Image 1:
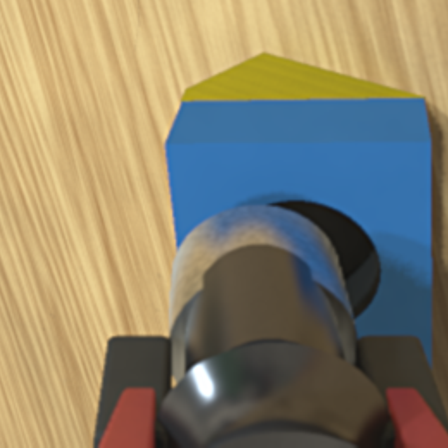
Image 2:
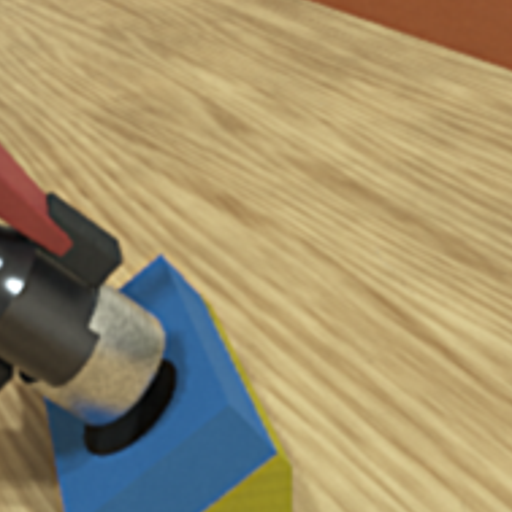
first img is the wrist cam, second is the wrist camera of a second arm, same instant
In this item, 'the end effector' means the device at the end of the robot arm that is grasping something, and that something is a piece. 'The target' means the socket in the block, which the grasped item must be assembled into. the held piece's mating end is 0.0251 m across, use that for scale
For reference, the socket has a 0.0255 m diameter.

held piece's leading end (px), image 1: (255, 275)
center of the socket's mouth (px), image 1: (300, 268)
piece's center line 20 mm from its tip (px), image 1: (264, 364)
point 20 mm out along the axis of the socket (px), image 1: (292, 352)
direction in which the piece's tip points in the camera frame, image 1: [0.00, -0.32, 0.95]
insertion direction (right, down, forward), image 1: [0.16, -0.36, 0.92]
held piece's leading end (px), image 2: (123, 371)
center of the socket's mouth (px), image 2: (129, 405)
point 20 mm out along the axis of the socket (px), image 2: (67, 345)
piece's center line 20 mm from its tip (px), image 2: (47, 319)
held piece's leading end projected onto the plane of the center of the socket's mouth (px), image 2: (156, 403)
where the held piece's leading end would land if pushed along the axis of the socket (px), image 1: (261, 236)
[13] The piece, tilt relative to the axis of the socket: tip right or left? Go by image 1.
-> left
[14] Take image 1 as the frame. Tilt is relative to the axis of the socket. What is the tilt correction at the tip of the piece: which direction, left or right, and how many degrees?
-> Right, 9°
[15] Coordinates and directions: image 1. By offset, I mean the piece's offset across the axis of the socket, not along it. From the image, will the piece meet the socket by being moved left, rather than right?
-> No
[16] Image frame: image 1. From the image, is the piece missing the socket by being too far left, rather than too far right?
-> Yes
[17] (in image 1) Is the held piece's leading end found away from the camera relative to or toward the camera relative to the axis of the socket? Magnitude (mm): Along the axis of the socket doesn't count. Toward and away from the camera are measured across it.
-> 5 mm toward
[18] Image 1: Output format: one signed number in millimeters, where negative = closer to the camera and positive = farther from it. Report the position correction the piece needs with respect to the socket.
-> 5
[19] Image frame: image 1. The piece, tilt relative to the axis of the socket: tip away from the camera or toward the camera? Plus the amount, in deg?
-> 3 degrees away
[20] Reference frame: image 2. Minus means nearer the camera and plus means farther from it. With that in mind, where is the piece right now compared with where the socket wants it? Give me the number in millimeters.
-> -7 mm
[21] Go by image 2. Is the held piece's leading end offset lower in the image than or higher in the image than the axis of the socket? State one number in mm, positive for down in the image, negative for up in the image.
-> -4
